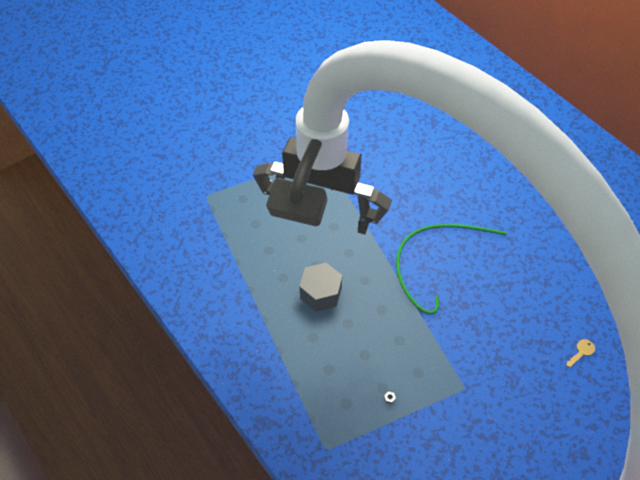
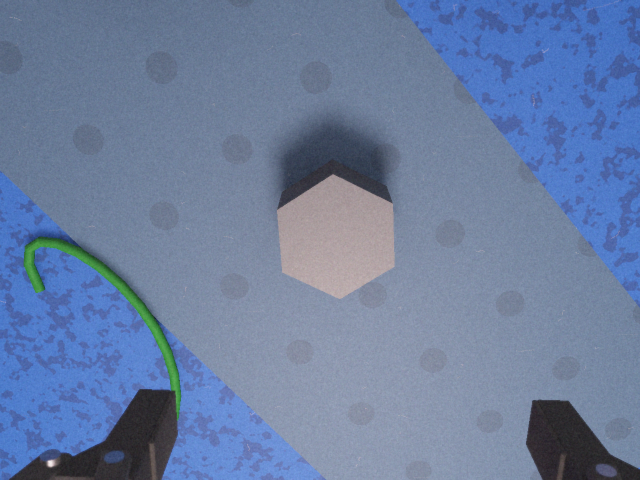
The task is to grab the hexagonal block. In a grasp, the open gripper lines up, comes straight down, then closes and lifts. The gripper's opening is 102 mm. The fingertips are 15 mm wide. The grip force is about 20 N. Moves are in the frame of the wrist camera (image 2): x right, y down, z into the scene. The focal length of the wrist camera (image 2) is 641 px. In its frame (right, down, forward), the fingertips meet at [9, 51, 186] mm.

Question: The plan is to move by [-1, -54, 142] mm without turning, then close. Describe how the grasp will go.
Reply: It's held firmly, and lifts cleanly.

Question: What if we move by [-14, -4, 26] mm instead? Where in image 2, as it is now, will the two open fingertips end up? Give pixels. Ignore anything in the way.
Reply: [152, 378] and [461, 387]
